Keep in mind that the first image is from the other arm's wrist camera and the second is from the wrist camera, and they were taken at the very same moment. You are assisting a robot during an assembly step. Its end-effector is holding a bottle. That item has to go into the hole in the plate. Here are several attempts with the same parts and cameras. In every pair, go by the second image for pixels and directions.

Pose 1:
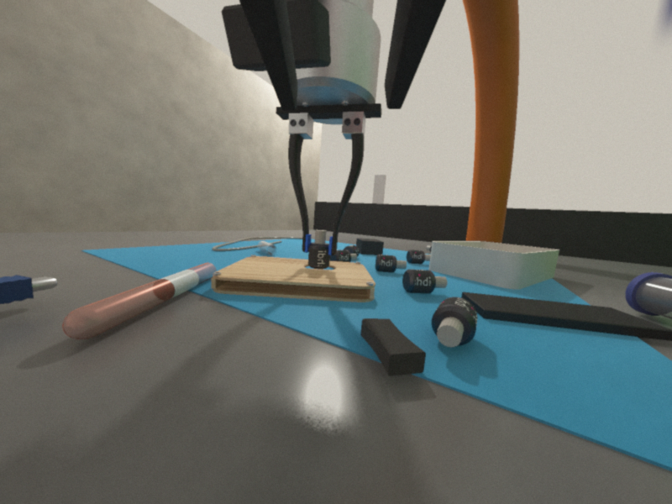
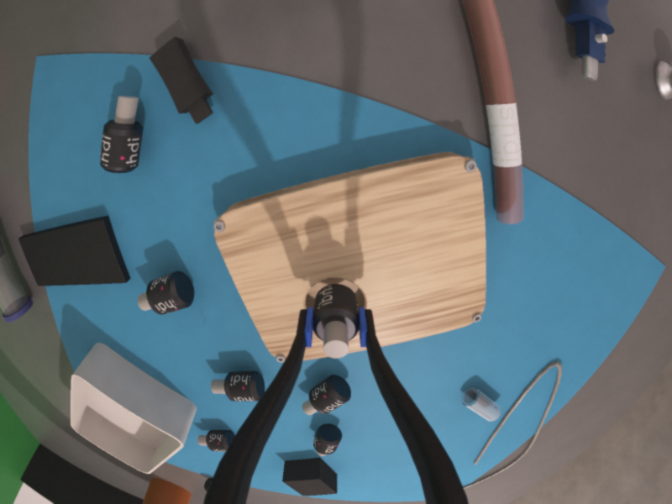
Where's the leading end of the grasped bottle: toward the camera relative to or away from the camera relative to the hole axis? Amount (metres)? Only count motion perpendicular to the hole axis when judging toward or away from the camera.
Toward, 0.004 m

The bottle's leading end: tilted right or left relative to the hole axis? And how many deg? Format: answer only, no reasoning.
0 deg

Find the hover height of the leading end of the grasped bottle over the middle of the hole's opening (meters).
0.000 m

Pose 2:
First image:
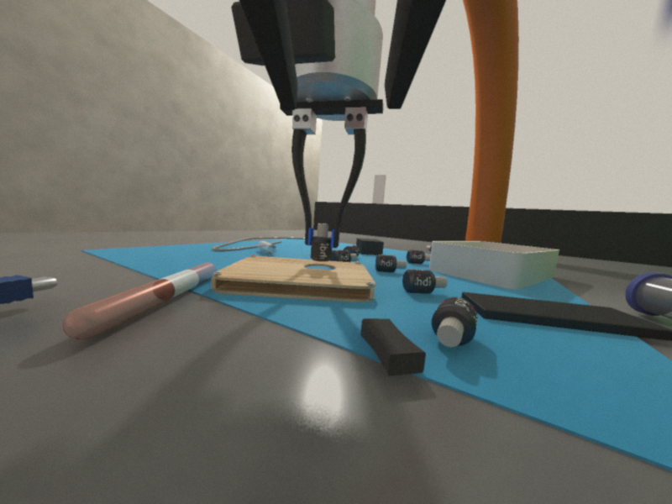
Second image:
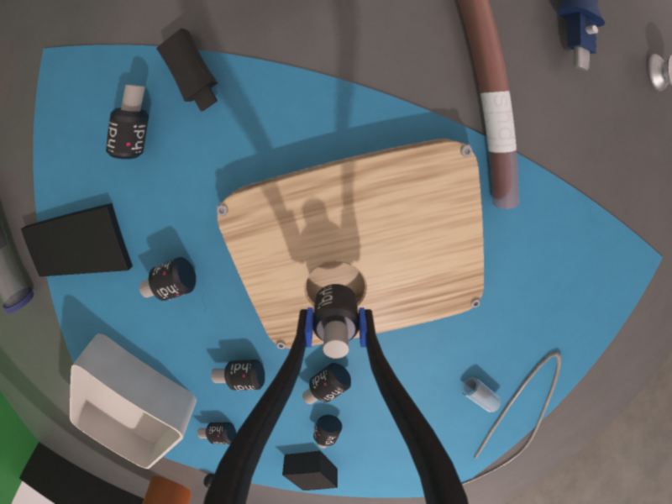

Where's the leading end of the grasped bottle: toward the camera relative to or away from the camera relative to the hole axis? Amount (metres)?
Away, 0.002 m

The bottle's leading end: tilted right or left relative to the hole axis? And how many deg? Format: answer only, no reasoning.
0 deg

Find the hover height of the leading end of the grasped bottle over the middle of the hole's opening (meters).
0.006 m

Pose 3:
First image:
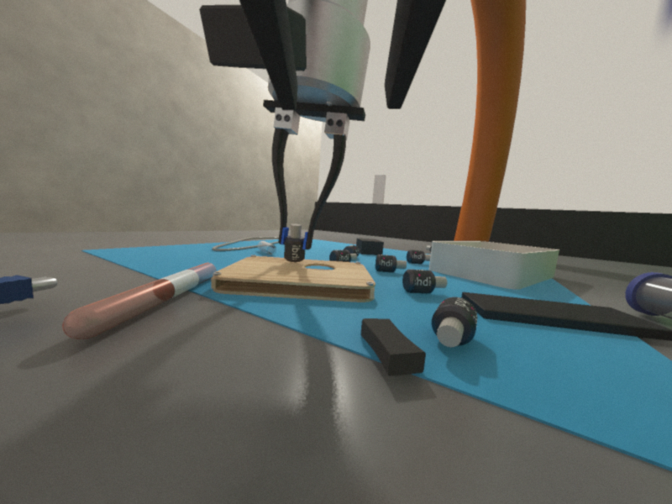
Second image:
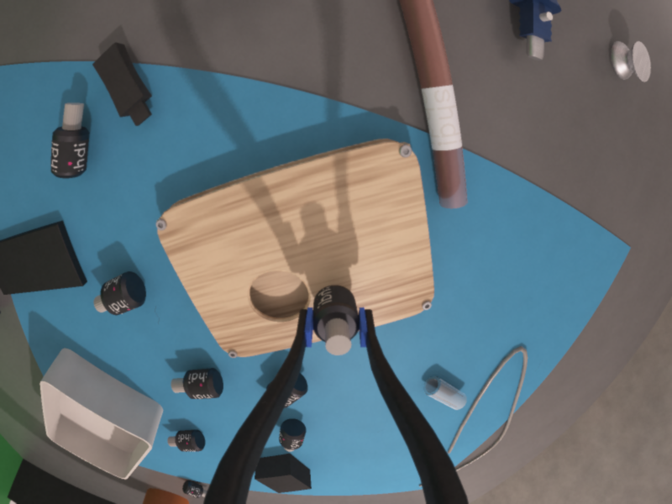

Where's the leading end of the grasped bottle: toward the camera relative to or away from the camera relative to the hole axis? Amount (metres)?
Away, 0.001 m

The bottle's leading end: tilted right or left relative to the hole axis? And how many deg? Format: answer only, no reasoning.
Right, 3 deg

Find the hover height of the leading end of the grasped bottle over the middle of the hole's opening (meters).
0.004 m
